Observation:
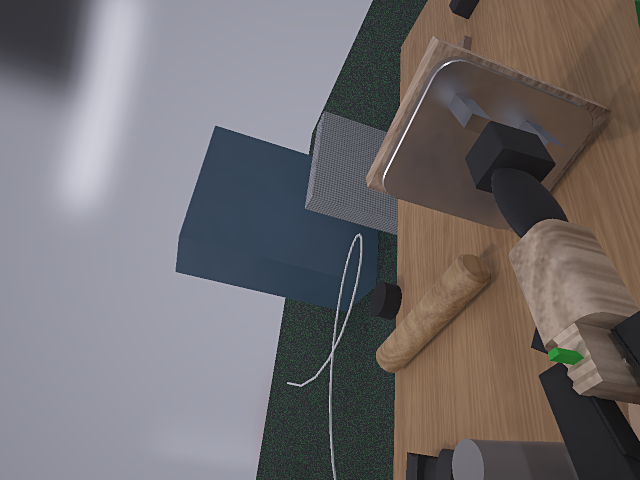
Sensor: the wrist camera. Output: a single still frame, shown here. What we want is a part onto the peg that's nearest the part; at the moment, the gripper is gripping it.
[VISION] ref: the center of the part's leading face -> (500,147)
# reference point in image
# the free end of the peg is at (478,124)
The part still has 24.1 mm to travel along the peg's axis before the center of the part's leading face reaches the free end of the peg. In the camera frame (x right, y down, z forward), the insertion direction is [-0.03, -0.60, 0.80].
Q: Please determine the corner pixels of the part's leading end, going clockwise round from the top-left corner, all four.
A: (489,119), (539,135), (510,172), (463,159)

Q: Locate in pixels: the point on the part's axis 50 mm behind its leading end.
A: (555,257)

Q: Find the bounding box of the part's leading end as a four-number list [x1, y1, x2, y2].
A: [463, 119, 539, 172]

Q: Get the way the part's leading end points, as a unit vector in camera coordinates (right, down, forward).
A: [0.01, -0.71, 0.70]

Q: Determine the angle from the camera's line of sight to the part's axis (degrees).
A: 39.0°

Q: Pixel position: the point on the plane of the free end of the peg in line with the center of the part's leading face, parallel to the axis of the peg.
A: (477,120)

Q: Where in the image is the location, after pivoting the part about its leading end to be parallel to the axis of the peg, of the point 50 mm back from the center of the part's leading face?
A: (575,234)

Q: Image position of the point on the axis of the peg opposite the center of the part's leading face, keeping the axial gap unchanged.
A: (501,151)

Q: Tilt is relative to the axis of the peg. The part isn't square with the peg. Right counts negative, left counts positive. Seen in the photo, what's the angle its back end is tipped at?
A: 2.4°

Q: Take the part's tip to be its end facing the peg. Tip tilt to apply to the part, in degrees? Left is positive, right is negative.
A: +2.4°

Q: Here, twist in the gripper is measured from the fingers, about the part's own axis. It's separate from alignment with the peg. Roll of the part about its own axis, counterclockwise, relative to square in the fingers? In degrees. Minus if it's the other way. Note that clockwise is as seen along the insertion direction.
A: +16.7

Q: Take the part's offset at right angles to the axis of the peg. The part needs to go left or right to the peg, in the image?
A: Right

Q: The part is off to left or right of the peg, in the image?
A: Left

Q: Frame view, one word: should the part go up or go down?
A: down

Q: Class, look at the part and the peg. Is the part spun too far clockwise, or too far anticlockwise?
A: anticlockwise

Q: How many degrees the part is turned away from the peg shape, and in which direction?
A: 2.8° counterclockwise

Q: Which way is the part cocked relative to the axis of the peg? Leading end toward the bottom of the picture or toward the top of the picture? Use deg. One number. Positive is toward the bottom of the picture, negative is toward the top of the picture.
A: -8.9

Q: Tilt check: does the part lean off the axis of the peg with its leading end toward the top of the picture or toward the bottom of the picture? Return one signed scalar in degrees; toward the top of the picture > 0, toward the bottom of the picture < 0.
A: +8.9

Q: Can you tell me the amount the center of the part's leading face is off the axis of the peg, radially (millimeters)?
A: 2 mm
